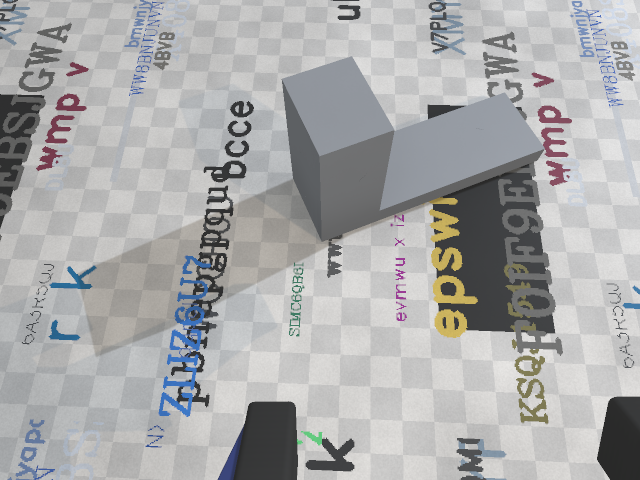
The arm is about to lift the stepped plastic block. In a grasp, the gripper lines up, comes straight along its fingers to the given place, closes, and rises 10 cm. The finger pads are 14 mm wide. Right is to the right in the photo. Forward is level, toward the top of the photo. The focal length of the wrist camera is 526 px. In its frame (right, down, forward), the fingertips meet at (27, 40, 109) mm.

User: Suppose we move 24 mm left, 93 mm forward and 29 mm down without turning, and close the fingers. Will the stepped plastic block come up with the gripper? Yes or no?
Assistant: No

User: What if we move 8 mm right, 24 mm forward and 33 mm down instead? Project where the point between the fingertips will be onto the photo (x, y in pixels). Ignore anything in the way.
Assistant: (445, 353)

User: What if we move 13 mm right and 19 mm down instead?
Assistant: (488, 438)
